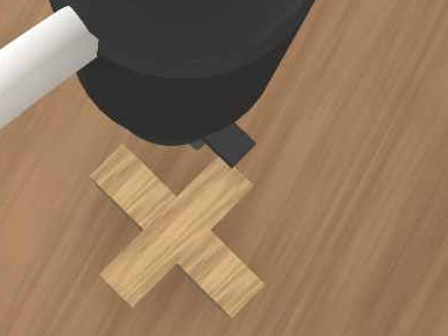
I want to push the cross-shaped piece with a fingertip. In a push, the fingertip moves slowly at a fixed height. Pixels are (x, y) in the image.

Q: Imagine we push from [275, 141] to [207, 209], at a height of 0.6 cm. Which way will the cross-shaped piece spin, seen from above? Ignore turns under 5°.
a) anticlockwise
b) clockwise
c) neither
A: c
